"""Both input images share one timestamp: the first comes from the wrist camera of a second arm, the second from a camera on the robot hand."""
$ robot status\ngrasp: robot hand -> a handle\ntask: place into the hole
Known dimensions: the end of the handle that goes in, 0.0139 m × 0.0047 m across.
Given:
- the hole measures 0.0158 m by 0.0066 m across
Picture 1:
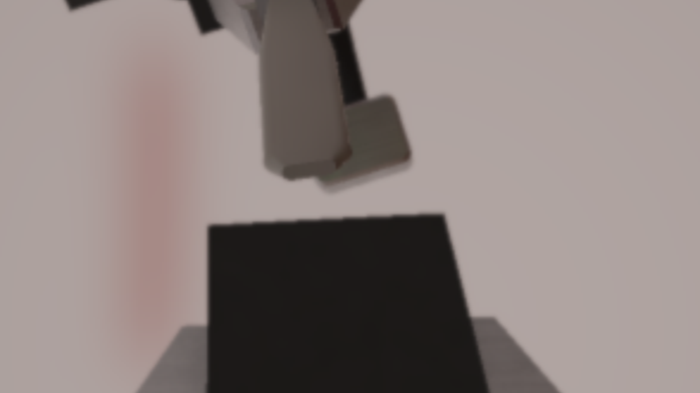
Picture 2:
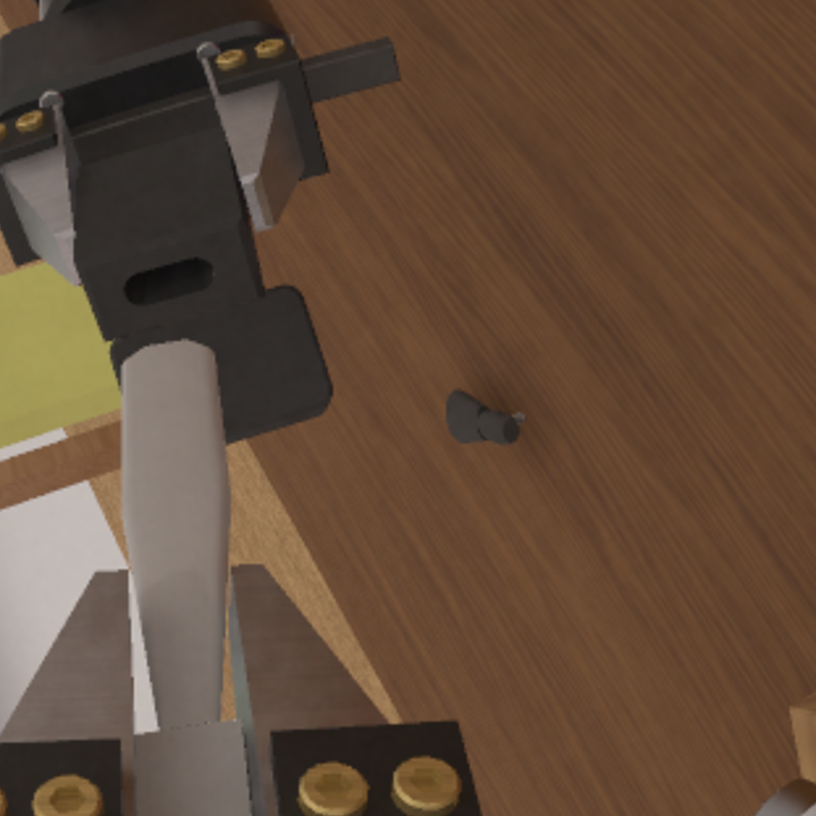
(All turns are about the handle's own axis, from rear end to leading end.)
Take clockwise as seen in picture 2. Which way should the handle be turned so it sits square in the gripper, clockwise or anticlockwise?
Clockwise

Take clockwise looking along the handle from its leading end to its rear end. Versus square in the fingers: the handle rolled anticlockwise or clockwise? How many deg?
Clockwise, 9 degrees

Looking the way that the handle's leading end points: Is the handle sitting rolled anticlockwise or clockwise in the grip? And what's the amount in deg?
Anticlockwise, 9 degrees

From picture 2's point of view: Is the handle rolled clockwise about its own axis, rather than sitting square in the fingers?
No

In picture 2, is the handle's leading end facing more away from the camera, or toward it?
Away
